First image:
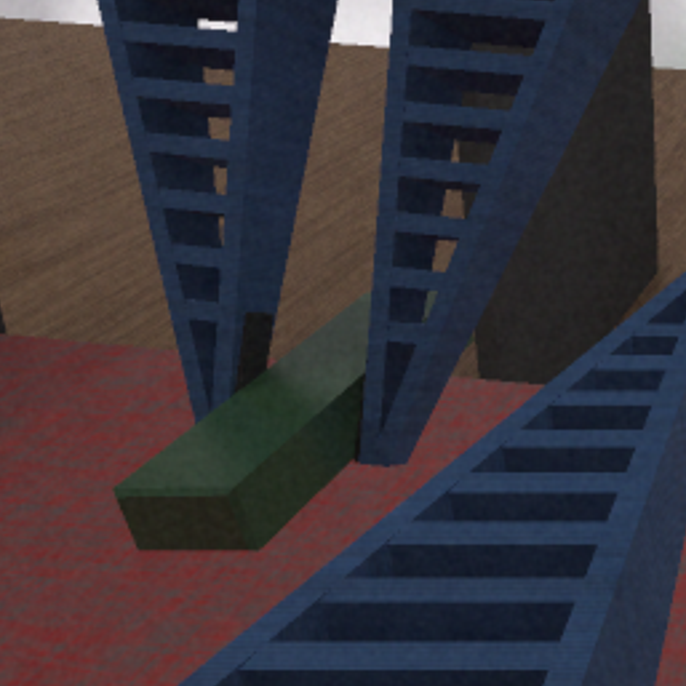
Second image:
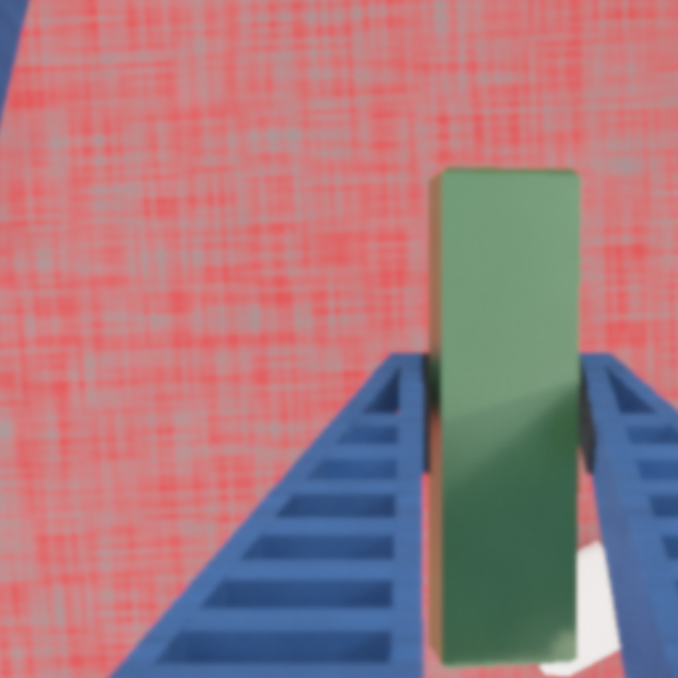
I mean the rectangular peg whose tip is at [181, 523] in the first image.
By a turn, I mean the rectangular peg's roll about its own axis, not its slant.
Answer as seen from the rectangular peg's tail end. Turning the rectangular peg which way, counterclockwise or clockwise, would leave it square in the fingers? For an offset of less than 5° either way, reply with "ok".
counterclockwise
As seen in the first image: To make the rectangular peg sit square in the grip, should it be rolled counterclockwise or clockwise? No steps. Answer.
clockwise
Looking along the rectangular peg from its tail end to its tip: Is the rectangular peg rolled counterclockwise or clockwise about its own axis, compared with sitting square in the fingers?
clockwise
